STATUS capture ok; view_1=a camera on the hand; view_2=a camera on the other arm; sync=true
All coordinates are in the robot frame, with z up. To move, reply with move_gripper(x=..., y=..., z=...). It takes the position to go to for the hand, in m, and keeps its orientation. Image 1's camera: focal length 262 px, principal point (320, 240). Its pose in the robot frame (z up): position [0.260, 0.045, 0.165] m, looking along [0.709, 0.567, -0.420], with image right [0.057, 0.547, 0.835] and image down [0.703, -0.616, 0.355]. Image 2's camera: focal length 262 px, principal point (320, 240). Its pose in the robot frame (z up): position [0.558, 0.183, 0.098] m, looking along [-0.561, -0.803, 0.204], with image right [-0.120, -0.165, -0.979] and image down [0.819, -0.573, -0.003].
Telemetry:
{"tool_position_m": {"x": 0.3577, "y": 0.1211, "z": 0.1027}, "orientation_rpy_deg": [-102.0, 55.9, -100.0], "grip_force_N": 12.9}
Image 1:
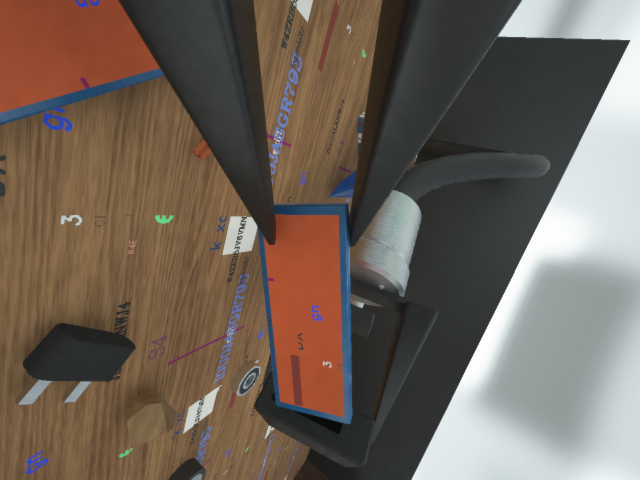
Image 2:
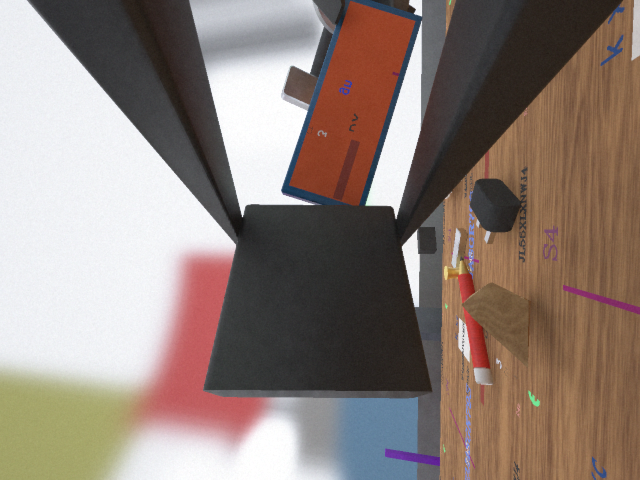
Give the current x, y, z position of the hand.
{"x": 0.3577, "y": 0.1211, "z": 0.1027}

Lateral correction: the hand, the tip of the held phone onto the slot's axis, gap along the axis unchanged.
move_gripper(x=0.3572, y=0.1205, z=0.0981)
